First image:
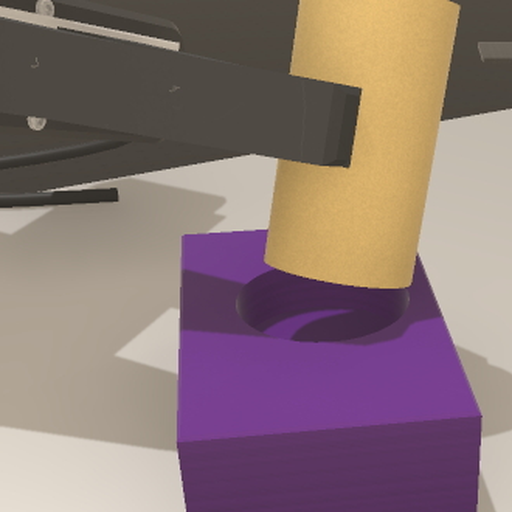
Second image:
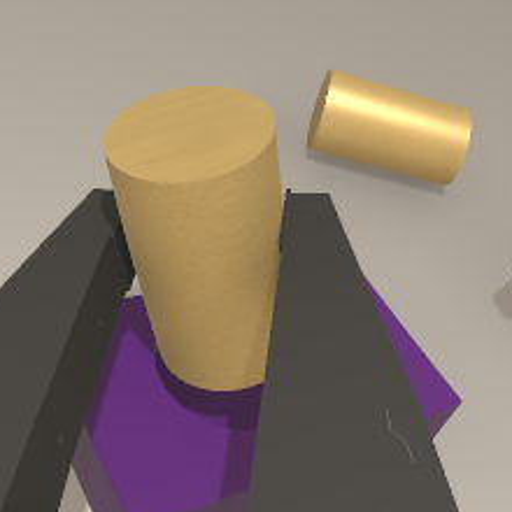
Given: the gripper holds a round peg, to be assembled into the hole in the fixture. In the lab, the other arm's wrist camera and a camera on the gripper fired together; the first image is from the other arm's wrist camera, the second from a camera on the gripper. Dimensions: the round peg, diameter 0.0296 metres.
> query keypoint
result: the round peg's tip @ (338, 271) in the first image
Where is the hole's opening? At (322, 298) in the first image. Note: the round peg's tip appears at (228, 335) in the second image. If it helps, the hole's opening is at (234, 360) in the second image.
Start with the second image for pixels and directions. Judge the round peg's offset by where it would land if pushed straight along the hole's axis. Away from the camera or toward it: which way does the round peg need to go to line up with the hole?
toward
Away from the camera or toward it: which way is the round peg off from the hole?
away
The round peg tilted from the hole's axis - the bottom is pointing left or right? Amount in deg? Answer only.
right, 20 degrees
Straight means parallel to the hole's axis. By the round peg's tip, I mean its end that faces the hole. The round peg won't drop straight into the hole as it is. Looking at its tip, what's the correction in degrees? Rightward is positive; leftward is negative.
-20°
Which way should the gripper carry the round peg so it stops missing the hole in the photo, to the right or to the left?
It should carry it to the right.
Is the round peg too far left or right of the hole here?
left
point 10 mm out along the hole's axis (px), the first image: (320, 253)
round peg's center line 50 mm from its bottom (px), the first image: (379, 6)
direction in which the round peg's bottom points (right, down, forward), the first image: [-0.17, 0.95, 0.28]
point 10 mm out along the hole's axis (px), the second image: (245, 333)
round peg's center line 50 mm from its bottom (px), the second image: (190, 141)
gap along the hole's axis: 5 mm
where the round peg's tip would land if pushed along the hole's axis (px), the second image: (223, 349)
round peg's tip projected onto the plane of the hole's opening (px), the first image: (338, 294)
